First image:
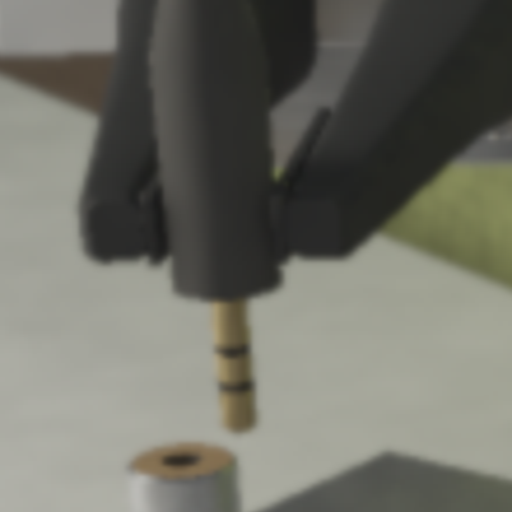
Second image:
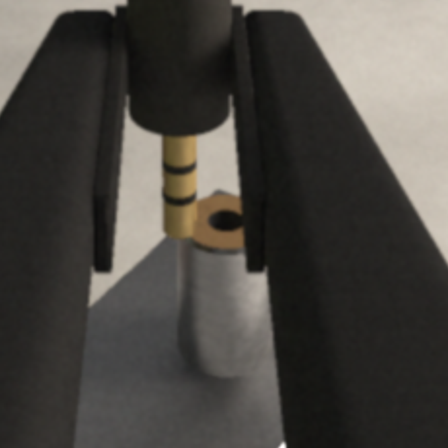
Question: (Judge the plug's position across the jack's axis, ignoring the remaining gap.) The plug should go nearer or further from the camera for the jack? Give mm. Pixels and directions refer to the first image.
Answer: Nearer, 3.1 mm.
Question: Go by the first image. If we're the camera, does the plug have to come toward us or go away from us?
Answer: toward us
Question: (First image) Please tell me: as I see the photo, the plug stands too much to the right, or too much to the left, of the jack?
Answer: Too much to the right
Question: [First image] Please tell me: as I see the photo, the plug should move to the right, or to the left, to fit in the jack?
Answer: To the left
